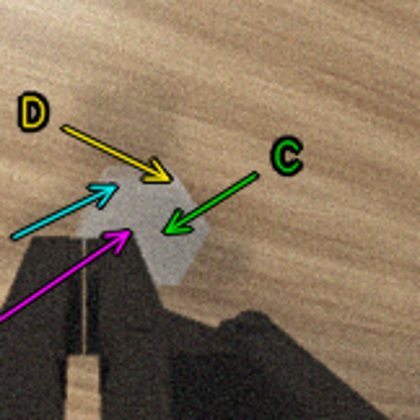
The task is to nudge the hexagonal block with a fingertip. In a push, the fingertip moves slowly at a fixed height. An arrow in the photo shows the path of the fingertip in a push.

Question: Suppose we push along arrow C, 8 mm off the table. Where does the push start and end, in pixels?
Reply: From [255, 175] to [166, 231]

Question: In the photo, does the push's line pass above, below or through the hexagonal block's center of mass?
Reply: Below it

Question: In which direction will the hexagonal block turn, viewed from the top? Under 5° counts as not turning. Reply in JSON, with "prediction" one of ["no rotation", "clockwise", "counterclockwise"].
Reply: {"prediction": "clockwise"}
